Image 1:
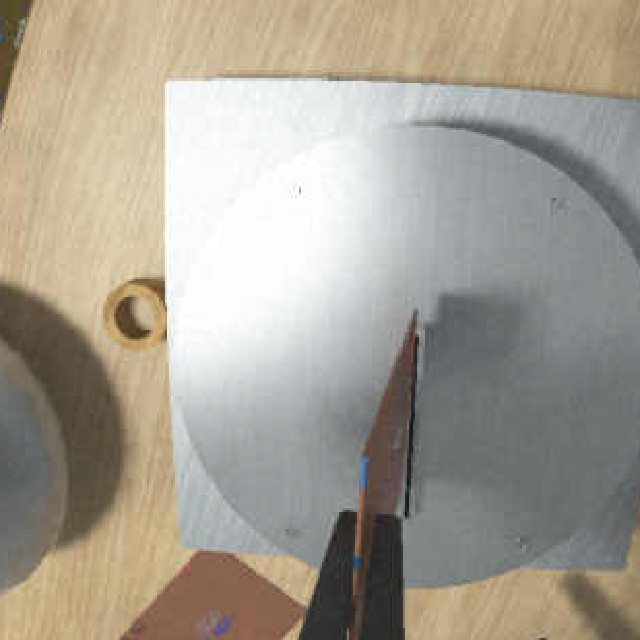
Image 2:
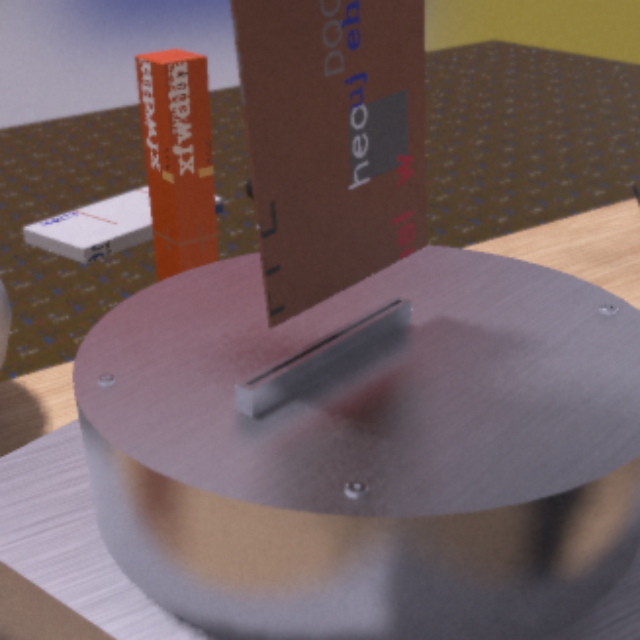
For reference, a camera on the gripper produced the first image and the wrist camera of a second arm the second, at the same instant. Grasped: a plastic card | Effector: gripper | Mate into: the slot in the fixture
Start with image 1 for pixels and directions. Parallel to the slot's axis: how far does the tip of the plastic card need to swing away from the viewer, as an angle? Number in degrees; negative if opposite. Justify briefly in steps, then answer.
If it were straight, the plastic card would be seen about 20° from end-on
It's seen about 23° from end-on
Its back end leans 23 - 20 = 3° away from the viewer, so its tip points toward the viewer
Answer: 3
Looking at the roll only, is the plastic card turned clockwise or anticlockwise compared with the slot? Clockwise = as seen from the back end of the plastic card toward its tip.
Clockwise
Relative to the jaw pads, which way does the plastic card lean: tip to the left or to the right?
Right
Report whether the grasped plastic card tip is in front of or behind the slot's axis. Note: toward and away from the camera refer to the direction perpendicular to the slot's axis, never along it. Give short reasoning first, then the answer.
Image 1: tip at (406, 408), slot at (411, 431)
Image 2: tip at (352, 285), slot at (330, 339)
Let g be the gap along the axis, d the offset away from image 1's camera, and s the offset to the right in image 1
s ≈ -1.2 mm
In image 1 it looks -5.9 mm out along the axis: 0.37 g + 0.93 d + 0.01 s = -5.9
In image 2 it looks 11.9 mm out along the axis: 0.91 g - 0.34 d - 0.24 s = 11.9
Solving: g = 9.0 mm, d = -9.9 mm
Answer: In front
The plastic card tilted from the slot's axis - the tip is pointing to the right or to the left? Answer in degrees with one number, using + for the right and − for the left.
5
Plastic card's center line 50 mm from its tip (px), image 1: (382, 500)
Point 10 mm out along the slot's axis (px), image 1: (411, 445)
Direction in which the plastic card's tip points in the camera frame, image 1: [0.13, -0.33, 0.93]
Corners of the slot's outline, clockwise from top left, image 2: (248, 381), (395, 300), (400, 302), (253, 383)
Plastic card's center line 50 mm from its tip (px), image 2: (338, 30)
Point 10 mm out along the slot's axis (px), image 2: (331, 296)
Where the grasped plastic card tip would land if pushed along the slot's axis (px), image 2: (351, 322)
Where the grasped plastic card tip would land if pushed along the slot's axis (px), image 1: (407, 396)
